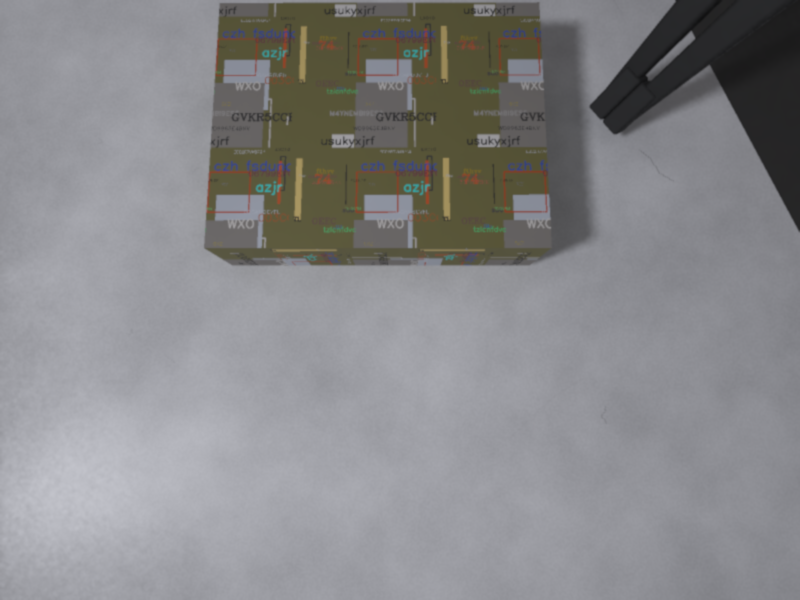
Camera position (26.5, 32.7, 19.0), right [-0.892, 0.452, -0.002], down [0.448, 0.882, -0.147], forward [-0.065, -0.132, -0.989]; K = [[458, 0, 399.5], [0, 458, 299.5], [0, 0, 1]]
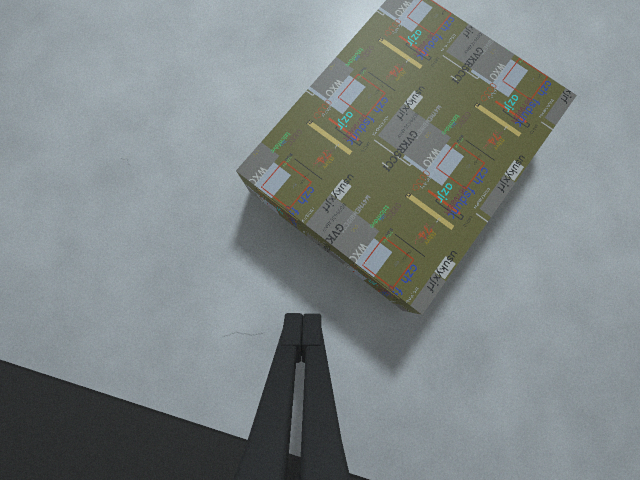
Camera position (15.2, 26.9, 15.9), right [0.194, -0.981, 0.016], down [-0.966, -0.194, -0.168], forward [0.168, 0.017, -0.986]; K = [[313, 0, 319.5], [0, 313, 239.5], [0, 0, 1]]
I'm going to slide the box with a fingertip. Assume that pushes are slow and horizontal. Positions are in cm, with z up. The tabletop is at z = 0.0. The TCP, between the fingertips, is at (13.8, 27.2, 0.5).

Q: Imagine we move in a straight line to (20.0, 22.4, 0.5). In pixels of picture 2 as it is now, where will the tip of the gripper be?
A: (420, 216)

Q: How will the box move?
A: It slides, and turns counterclockwise by about 20° (seen from above).
